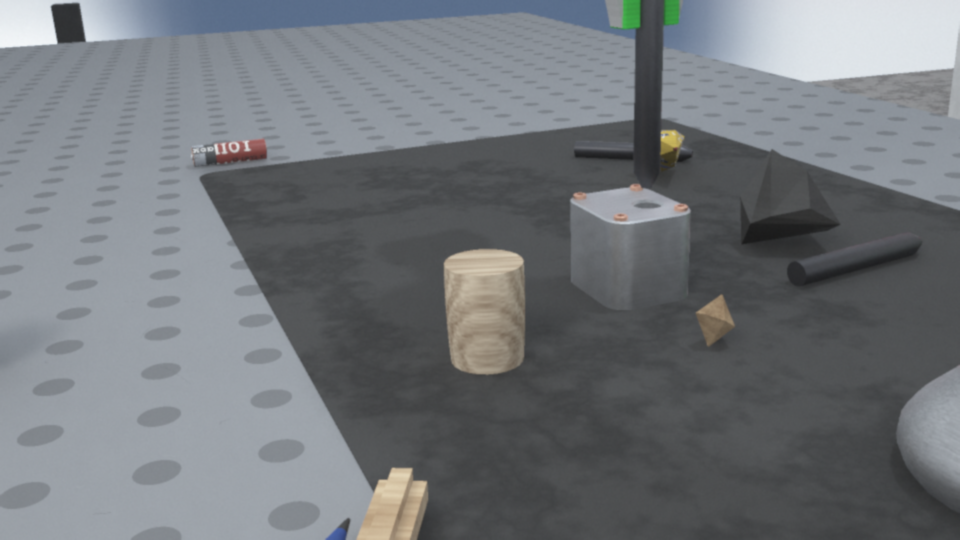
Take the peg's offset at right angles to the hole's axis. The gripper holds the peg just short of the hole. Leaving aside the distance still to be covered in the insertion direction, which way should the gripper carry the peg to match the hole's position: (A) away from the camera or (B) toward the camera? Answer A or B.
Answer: A
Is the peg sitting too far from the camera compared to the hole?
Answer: No
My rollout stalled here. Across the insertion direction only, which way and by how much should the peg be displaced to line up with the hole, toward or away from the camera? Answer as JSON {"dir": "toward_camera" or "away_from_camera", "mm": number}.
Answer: {"dir": "away_from_camera", "mm": 4.1}
